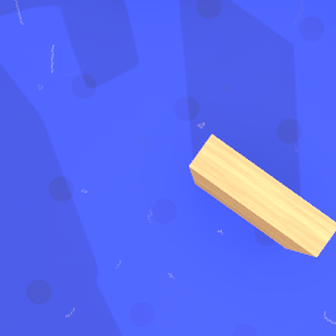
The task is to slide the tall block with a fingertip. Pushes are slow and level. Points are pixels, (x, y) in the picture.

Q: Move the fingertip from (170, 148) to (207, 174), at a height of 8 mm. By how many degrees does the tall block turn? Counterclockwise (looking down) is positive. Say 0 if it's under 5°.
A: 0
